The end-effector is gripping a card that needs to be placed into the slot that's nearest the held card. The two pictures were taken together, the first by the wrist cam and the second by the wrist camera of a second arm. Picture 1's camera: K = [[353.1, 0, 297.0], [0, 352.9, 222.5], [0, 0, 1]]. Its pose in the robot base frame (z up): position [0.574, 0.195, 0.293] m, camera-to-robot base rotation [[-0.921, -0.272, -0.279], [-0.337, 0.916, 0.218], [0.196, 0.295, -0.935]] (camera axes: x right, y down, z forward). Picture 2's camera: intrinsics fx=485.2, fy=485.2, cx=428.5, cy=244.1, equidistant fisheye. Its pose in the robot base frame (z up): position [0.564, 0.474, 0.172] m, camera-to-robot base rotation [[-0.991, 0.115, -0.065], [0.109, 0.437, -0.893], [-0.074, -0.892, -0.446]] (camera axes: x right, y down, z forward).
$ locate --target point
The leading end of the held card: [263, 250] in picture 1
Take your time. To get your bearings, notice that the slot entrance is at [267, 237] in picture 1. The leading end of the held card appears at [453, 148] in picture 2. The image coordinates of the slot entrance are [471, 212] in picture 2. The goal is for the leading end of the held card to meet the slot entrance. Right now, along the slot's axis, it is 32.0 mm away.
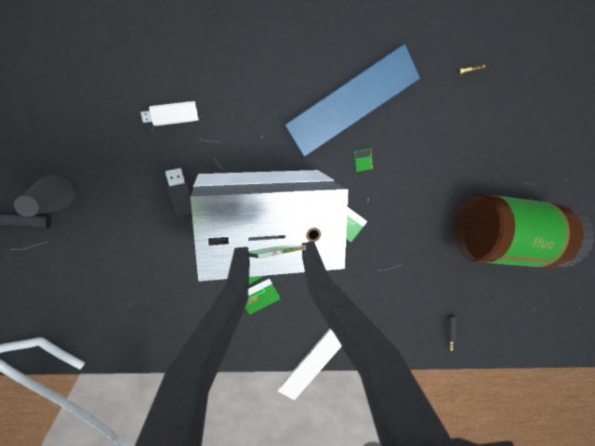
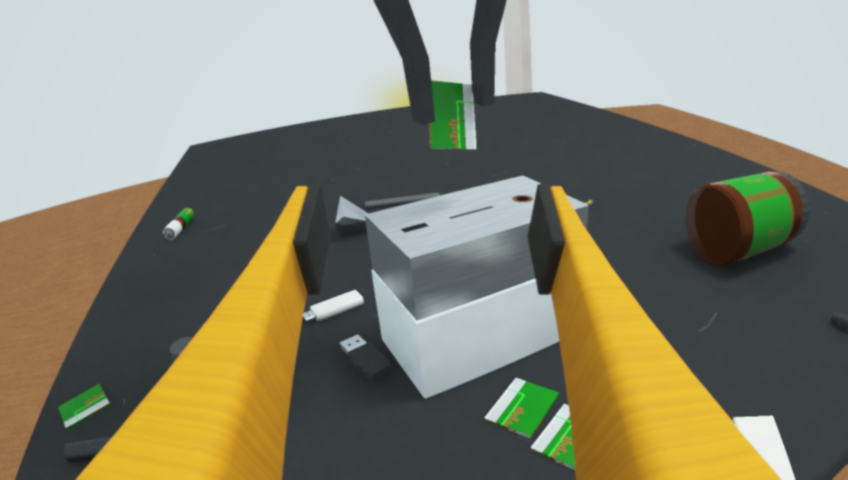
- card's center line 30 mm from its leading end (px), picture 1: [281, 251]
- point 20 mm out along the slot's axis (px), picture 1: [271, 249]
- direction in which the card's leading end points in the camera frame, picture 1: [-0.36, 0.05, 0.93]
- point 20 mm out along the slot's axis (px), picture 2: [470, 173]
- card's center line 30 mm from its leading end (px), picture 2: [450, 86]
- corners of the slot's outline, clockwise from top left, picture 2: [448, 217], [491, 205], [494, 207], [451, 219]
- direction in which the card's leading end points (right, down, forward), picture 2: [0.05, 1.00, 0.08]
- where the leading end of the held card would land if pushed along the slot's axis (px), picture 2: [457, 211]
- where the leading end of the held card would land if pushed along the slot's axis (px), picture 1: [258, 231]
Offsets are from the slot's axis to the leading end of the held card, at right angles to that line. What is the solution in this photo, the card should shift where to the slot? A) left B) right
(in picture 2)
B
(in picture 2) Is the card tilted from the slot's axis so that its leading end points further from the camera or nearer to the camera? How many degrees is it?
nearer, 22 degrees
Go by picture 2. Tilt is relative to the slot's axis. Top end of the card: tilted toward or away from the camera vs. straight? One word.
away
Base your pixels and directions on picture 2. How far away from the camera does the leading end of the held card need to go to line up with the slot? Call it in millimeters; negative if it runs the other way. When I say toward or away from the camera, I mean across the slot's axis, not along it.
-1.3
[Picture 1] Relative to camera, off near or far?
Near
